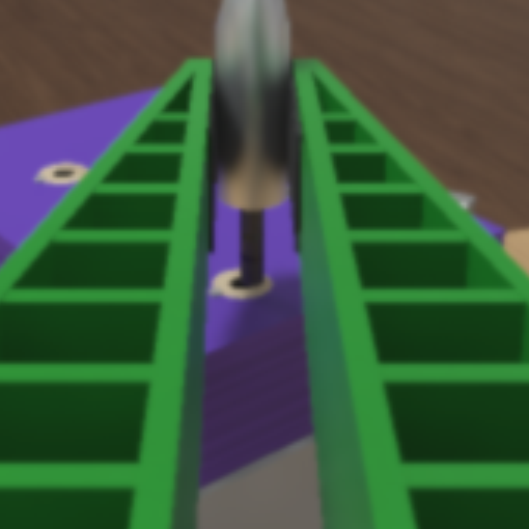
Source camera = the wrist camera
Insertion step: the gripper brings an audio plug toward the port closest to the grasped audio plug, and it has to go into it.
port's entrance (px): (242, 283)
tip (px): (252, 283)
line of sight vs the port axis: 62°
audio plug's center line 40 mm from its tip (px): (253, 16)
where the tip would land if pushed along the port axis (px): (252, 292)

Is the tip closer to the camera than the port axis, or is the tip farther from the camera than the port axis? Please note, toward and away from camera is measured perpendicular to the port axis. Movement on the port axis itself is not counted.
closer

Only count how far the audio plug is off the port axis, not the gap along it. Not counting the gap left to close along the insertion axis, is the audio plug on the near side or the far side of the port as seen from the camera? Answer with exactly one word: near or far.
near
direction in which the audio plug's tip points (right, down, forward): [0.00, 0.95, 0.31]

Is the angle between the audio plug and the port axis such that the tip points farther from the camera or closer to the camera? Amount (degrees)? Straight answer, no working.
0°
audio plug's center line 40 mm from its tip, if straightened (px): (253, 16)
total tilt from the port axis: 0°
